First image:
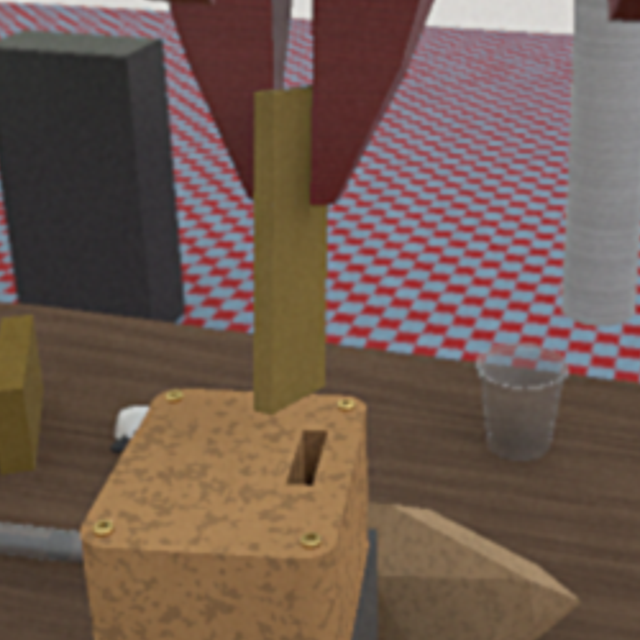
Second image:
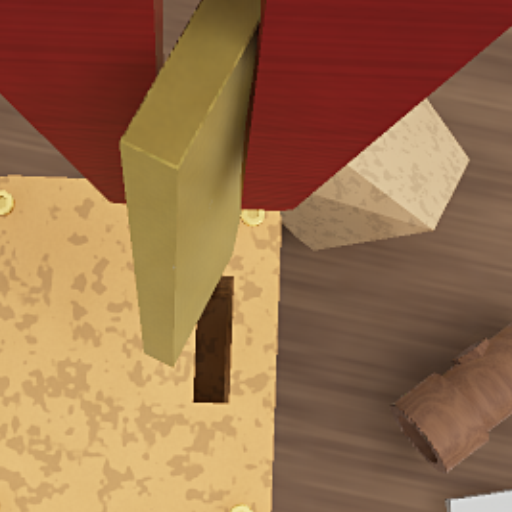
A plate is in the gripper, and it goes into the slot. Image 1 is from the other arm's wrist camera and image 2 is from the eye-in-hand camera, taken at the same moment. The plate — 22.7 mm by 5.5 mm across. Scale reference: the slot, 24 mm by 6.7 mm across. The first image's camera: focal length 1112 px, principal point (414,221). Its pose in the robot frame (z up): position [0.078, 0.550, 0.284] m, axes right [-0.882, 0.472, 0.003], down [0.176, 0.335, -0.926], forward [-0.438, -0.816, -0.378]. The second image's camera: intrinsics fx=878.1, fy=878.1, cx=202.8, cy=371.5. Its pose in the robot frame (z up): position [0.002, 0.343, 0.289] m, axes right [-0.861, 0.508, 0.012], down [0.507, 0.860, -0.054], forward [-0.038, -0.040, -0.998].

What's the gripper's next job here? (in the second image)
Tilt the plate's back end 9 degrees toward the bottom of the picture, pivoting on its tip. Turn it 25 degrees anticlockwise, as seen from its back end. Shift the plate 4.6 mm to the right and 4.8 mm toward the bottom of the picture. Then guide it straight in.
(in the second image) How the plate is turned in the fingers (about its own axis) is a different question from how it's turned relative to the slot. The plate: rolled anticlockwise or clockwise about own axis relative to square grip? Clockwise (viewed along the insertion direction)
clockwise
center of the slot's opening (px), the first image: (307,456)
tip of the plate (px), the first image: (290,398)
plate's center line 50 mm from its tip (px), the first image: (292,201)
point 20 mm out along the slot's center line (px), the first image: (304,386)
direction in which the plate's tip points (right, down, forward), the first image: [-0.04, 0.97, 0.23]
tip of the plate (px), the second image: (188,303)
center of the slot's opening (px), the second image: (213,338)
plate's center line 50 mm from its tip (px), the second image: (198,179)
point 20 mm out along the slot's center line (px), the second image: (216,327)
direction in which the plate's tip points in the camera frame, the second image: [-0.04, 0.21, 0.98]
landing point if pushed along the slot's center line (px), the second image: (189,313)
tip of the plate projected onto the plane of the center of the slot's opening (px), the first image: (292,445)
